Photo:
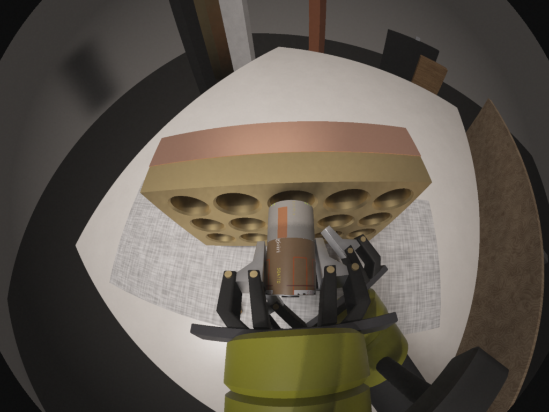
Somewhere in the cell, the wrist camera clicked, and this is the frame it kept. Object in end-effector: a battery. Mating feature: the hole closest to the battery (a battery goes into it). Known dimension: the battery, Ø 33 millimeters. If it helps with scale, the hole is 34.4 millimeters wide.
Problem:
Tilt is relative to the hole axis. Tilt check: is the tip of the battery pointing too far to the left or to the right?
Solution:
right
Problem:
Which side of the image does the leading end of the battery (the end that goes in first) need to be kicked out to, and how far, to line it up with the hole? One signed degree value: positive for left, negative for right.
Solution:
2°
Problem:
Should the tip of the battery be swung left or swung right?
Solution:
It should be swung left.
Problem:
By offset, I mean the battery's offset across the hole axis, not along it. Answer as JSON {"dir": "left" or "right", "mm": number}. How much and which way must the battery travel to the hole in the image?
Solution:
{"dir": "right", "mm": 1.6}
